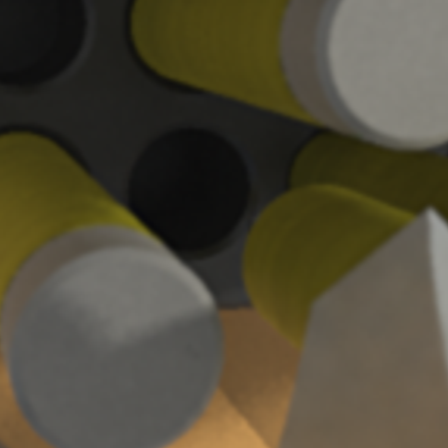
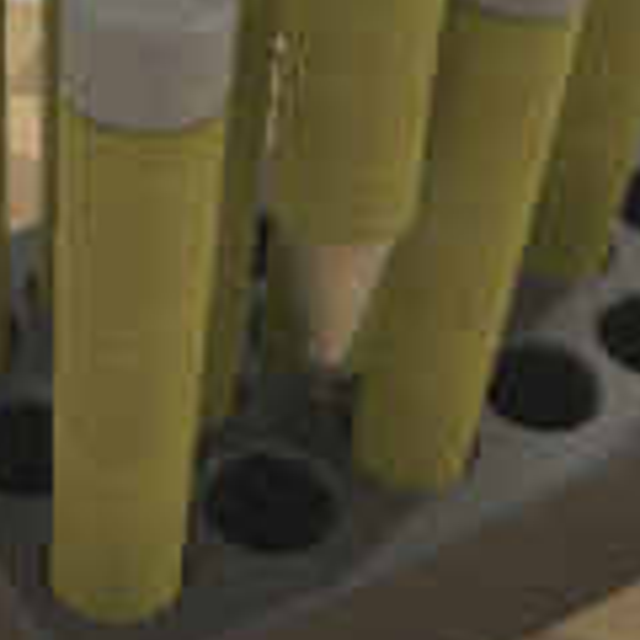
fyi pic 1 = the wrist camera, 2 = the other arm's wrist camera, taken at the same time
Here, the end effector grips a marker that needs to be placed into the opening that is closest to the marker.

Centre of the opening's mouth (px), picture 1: (191, 190)
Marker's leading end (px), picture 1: (252, 222)
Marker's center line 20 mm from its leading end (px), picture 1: (285, 242)
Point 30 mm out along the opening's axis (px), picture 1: (235, 220)
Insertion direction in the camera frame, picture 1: [-0.29, -0.02, 0.96]
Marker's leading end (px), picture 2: (319, 397)
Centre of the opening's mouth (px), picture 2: (269, 497)
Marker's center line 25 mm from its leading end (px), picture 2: (334, 266)
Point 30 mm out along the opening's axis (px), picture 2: (291, 357)
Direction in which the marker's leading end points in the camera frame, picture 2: [0.03, 0.62, 0.78]
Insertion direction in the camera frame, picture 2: [-0.01, 0.61, 0.79]
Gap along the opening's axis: 21.3 mm
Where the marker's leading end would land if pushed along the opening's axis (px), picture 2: (301, 494)
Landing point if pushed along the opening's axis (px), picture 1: (219, 200)
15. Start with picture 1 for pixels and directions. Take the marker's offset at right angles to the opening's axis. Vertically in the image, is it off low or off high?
Low
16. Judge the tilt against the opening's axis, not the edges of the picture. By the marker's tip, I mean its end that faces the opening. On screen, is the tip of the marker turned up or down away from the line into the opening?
down
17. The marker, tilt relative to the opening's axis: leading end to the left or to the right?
Right
